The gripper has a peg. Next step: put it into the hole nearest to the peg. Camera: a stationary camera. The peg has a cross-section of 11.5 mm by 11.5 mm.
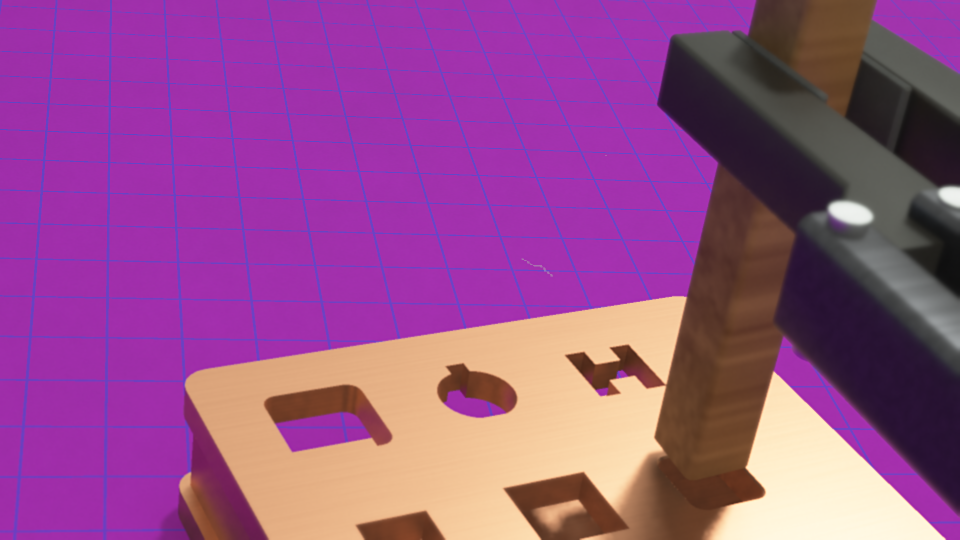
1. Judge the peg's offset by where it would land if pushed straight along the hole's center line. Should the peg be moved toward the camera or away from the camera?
toward the camera

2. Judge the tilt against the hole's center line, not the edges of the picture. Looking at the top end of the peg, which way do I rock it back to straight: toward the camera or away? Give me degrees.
Away from the camera, 4°

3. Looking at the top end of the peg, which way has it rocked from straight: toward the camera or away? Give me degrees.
Toward the camera, 4°

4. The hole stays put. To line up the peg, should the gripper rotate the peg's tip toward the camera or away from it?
Rotate the tip 4° toward the camera.

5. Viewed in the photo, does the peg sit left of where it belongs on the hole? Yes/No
Yes
